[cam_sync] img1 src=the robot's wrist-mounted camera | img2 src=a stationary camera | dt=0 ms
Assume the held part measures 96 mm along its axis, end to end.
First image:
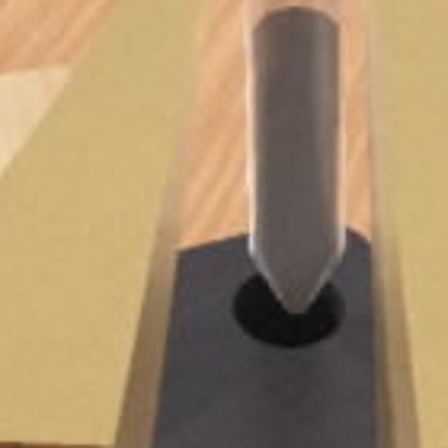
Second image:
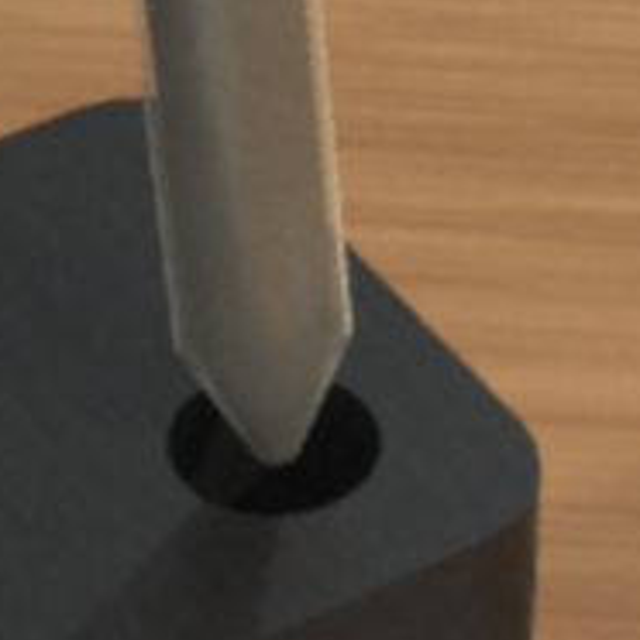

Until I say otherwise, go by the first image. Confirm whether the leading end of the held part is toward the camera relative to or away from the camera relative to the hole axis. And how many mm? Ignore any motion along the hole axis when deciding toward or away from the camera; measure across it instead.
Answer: Away, 0.1 mm
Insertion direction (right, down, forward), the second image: [-0.05, 0.77, 0.64]
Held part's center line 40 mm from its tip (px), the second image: (233, 67)
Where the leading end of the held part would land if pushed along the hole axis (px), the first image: (296, 306)
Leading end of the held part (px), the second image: (276, 449)
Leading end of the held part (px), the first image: (296, 305)
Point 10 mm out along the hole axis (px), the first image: (291, 256)

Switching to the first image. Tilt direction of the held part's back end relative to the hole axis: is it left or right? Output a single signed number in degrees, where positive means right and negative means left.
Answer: -3
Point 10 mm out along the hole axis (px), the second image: (273, 354)
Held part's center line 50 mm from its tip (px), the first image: (296, 49)
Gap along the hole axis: 0.3 mm
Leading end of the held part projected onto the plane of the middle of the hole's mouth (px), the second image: (276, 452)
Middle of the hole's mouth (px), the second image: (274, 441)
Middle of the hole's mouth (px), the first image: (288, 306)

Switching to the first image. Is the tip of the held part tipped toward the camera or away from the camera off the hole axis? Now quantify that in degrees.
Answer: Away, 4 degrees

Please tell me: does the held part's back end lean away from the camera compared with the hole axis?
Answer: No
